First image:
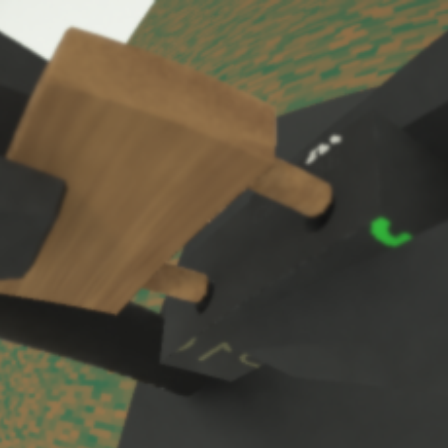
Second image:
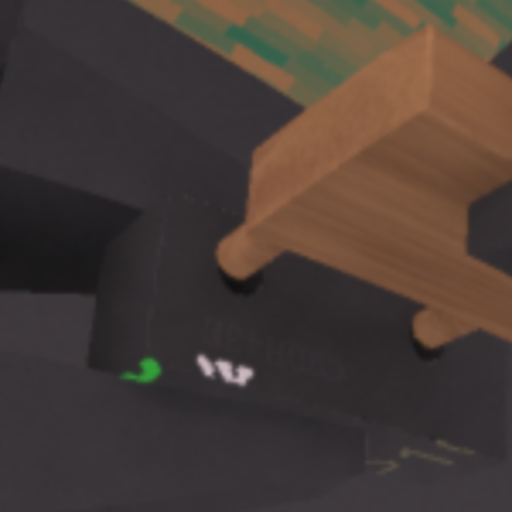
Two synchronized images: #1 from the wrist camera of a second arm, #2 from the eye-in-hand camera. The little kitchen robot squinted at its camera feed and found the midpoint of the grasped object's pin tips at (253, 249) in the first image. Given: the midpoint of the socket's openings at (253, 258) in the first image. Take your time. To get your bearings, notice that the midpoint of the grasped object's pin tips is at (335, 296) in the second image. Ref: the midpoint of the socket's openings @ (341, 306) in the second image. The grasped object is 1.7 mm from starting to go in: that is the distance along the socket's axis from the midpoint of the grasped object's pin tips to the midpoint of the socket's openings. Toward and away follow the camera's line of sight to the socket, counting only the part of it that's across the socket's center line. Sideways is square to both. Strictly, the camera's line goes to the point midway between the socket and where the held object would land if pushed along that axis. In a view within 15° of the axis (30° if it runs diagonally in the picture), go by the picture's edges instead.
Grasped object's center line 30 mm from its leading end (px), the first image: (71, 191)
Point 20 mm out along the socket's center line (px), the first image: (141, 217)
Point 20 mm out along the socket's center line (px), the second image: (450, 253)
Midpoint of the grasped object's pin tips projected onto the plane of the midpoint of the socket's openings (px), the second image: (327, 301)
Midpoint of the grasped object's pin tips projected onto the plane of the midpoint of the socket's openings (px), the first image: (262, 252)
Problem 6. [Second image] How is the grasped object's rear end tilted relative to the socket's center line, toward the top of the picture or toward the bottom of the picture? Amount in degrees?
Up, 1.8°
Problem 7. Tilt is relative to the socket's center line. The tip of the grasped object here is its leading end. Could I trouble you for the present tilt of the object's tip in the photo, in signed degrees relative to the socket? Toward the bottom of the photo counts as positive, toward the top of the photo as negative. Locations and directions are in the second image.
+1.8°
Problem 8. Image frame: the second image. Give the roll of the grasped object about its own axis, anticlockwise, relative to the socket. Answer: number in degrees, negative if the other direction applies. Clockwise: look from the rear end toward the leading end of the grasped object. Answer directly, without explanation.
0.0
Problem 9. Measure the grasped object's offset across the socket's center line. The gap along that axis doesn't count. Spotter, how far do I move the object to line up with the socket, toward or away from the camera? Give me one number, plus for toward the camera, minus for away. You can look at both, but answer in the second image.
-2 mm
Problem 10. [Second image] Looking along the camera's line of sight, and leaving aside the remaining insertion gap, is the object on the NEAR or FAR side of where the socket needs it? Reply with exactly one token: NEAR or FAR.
NEAR
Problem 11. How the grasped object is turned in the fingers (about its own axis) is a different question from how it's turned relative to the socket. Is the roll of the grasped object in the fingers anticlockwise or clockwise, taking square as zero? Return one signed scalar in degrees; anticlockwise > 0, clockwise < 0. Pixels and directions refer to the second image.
0.0
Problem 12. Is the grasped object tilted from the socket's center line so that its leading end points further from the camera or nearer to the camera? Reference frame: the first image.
Further
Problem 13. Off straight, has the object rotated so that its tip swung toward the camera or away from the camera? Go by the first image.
Away from the camera
